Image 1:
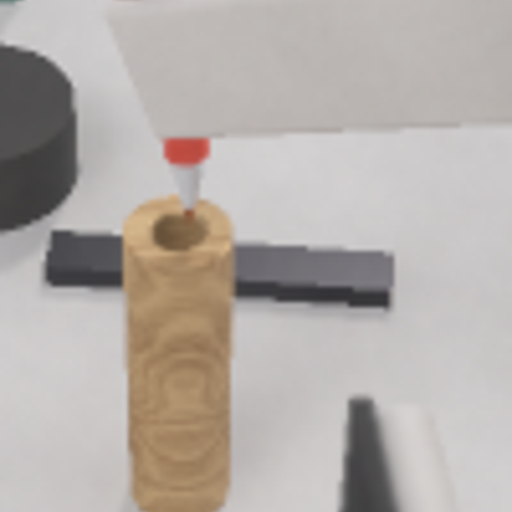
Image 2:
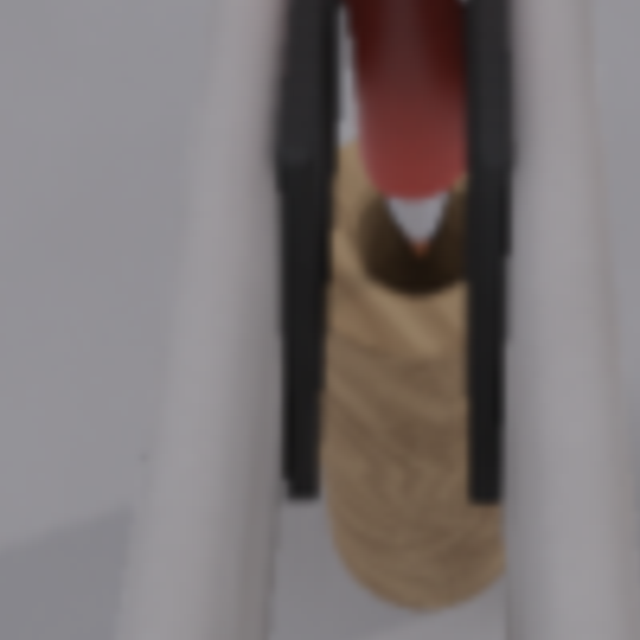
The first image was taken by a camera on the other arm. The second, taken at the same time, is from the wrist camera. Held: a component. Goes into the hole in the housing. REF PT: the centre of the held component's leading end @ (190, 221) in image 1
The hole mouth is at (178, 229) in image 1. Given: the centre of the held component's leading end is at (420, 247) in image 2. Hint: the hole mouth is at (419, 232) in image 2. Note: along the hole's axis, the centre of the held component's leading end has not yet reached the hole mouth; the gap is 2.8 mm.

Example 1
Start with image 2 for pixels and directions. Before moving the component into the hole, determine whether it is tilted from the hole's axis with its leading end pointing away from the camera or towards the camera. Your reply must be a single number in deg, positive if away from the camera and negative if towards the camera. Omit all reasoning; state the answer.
-2
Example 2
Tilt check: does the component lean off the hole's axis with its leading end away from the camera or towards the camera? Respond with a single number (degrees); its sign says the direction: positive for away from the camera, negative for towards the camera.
-2
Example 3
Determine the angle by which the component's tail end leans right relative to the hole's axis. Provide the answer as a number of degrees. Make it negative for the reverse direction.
-1
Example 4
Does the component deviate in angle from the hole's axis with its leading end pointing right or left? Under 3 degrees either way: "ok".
ok
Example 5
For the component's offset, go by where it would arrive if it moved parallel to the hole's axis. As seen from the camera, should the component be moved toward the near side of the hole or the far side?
far
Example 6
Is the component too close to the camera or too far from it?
Too close
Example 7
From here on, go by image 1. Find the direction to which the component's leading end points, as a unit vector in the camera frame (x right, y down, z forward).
[0.07, 0.73, 0.68]
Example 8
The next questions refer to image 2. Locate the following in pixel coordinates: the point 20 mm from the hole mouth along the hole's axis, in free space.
(415, 112)
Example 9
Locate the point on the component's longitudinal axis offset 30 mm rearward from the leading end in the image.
(406, 39)
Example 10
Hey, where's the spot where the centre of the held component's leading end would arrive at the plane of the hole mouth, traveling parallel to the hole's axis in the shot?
(421, 262)
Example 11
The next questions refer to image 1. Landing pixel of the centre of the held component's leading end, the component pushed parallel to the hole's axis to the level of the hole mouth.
(190, 234)
